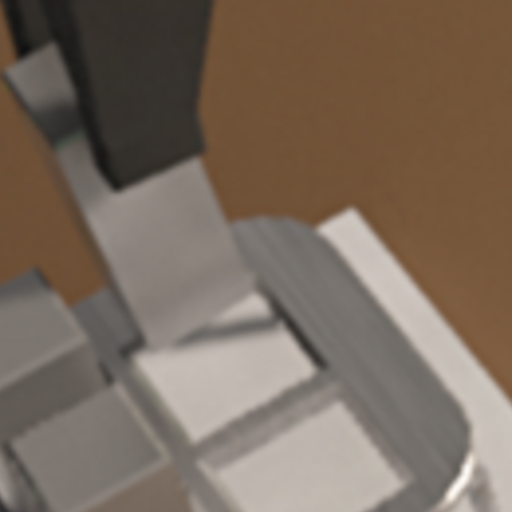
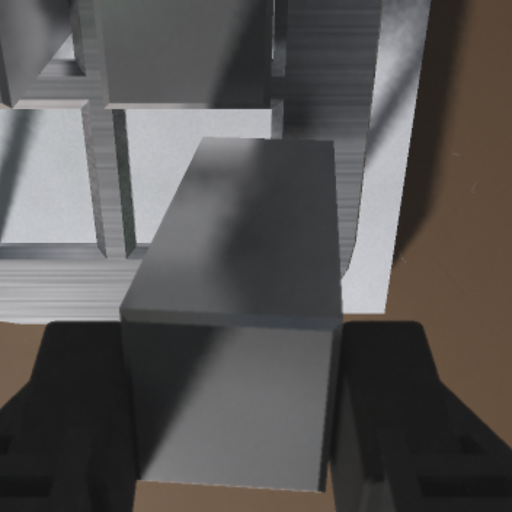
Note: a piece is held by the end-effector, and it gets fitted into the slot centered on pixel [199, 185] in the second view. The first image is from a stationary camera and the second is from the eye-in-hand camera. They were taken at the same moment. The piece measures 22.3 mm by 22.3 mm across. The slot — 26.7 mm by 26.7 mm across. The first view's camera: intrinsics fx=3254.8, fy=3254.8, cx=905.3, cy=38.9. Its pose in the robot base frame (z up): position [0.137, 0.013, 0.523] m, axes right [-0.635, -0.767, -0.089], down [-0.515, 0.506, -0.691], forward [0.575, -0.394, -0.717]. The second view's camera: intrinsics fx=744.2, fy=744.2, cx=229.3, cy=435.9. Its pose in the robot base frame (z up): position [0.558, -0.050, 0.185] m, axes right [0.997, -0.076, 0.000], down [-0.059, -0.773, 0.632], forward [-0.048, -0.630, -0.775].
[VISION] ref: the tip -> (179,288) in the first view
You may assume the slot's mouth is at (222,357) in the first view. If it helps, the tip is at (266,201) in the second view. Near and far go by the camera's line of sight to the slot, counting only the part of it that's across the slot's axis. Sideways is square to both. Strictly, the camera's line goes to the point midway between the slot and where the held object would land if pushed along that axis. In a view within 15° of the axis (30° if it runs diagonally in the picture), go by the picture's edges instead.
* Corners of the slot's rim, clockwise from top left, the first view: (130,349), (252,281), (316,364), (191,436)
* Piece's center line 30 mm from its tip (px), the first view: (138,199)
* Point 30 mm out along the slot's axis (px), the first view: (184,256)
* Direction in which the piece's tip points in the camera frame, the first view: [0.08, 0.61, 0.79]
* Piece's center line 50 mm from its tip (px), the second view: (242,333)
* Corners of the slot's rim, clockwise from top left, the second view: (123,111), (272,111), (267,250), (135,250)
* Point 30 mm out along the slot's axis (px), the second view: (193,255)
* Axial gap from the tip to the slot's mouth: 9.7 mm
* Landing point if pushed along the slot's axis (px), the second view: (264,182)
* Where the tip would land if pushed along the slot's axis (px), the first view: (191,320)

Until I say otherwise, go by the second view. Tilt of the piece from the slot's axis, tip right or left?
Right

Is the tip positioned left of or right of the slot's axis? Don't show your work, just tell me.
Right

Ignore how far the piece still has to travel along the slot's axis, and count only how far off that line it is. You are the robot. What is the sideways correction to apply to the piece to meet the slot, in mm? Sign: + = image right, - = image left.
-12.3 mm

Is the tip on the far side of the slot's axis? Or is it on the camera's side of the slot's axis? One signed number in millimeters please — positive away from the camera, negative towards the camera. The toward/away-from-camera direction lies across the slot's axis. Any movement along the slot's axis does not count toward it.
-0.5

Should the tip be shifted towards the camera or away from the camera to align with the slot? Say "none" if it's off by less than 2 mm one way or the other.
none

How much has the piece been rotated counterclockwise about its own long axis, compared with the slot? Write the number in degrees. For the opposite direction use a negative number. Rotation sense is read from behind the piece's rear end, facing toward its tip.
0

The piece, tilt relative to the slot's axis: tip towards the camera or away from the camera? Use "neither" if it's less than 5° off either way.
neither

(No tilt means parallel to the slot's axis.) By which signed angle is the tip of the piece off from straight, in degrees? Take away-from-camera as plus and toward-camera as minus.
+3°

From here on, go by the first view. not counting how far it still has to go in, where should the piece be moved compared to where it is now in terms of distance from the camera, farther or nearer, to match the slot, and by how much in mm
nearer, 11.9 mm
